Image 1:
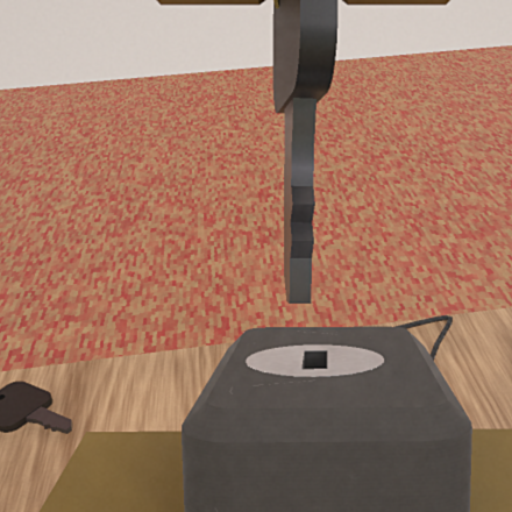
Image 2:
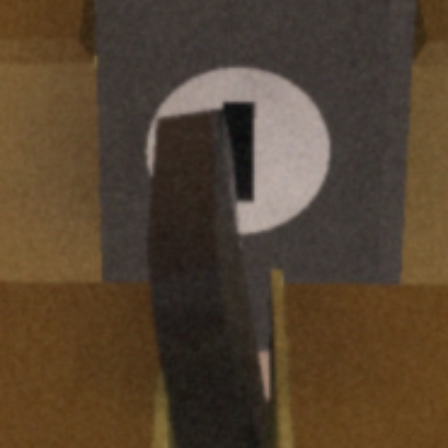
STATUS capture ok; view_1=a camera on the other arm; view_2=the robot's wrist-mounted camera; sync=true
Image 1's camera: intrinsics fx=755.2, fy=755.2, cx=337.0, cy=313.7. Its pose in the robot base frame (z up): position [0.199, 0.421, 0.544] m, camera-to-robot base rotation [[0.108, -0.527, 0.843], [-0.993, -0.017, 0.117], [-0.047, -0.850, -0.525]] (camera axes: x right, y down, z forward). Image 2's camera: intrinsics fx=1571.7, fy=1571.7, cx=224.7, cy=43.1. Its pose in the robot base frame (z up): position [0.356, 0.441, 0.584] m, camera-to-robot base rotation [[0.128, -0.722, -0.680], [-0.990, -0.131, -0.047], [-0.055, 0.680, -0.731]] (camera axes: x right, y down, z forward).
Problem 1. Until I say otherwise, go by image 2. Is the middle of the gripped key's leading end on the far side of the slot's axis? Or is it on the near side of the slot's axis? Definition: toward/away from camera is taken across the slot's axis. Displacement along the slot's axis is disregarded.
near side
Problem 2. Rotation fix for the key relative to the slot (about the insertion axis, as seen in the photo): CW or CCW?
CW
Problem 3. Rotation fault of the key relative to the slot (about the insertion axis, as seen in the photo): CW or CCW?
CCW
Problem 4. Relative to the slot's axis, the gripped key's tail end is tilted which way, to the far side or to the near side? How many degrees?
3° to the near side
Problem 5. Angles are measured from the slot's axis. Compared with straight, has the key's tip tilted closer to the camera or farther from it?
Farther from the camera.
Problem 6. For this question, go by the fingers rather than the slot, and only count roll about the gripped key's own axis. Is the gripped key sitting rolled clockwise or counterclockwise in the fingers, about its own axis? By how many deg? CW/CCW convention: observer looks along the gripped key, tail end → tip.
9° counterclockwise
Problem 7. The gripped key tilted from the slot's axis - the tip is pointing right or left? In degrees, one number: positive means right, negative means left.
-1
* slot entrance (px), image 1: (315, 359)
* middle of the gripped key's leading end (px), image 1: (298, 302)
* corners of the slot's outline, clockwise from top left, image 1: (304, 350), (327, 350), (327, 369), (301, 369)
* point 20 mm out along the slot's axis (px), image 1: (313, 167)
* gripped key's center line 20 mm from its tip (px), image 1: (300, 114)
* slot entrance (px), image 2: (238, 152)
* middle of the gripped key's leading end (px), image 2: (215, 148)
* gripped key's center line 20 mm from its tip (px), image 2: (218, 266)
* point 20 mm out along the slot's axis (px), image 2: (239, 275)
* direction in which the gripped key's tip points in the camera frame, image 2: [-0.01, -0.31, 0.95]
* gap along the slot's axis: 5.7 mm
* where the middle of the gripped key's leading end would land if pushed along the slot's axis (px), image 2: (216, 118)
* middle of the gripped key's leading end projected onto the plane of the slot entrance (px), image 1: (299, 353)
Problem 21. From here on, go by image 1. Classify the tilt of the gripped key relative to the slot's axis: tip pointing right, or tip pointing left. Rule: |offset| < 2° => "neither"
neither
